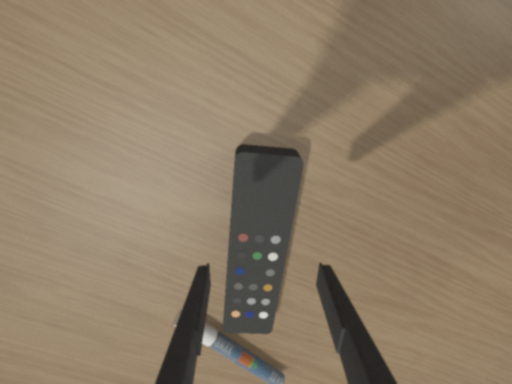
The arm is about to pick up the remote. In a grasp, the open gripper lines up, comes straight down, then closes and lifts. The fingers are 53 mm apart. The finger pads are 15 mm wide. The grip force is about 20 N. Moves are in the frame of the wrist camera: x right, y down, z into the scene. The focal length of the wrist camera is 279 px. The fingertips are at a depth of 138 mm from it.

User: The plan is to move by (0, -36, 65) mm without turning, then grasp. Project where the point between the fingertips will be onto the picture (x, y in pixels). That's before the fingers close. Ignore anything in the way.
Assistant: (261, 198)

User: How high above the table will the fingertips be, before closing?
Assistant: 7 mm

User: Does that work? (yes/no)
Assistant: yes

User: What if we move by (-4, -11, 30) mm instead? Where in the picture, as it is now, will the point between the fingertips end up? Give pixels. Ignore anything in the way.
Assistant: (255, 241)

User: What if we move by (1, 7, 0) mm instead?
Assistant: (266, 289)
